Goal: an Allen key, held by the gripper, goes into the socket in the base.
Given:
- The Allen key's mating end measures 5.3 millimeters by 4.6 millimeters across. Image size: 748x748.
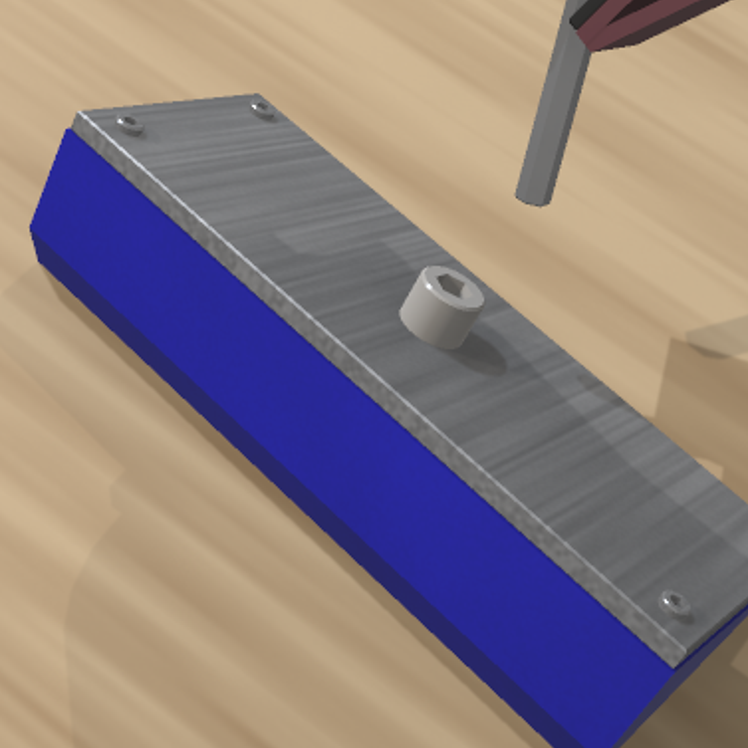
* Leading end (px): [531, 201]
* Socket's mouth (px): [454, 286]
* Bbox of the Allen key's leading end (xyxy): [515, 195, 548, 207]
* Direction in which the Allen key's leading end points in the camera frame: [-0.21, 0.87, 0.45]
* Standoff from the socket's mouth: 12.9 mm
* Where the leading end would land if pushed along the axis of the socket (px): [489, 272]
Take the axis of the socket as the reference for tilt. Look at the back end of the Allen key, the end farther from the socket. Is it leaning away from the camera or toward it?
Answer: Away
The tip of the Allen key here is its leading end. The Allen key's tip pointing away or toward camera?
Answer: toward
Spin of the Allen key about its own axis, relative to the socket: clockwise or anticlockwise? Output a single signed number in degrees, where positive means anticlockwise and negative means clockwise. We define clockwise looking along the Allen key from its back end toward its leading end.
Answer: 2
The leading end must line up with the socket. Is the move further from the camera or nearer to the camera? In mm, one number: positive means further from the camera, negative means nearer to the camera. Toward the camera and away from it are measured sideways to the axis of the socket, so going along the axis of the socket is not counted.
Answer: -10.5
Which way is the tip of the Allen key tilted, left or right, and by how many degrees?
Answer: Right, 15 degrees
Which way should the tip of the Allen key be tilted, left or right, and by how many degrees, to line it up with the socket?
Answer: Left, 15 degrees
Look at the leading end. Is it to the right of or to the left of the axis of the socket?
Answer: Right
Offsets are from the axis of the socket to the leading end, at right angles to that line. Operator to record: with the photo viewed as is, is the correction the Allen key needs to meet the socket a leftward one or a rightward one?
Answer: Leftward
